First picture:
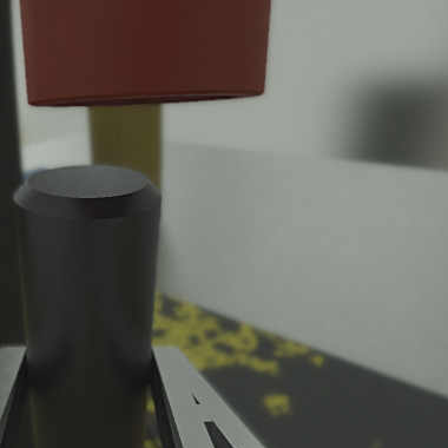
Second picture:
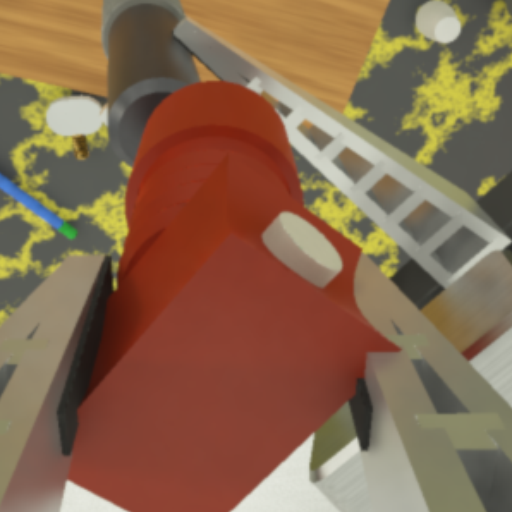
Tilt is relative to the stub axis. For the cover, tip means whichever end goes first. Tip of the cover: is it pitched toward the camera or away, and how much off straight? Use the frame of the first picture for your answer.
Toward, 9°
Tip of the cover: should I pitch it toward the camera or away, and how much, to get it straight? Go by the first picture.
Away, 9°
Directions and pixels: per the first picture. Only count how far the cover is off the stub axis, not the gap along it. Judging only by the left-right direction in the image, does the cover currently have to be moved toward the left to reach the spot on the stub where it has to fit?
Yes
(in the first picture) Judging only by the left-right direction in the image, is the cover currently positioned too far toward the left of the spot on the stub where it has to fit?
No
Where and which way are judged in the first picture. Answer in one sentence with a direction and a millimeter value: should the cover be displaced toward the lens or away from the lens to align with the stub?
It should be displaced 5.8 mm away from the lens.
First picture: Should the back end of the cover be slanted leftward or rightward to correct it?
It should be slanted rightward.
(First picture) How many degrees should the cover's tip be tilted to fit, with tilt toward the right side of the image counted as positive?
-3°
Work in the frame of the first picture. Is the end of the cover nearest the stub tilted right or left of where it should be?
right
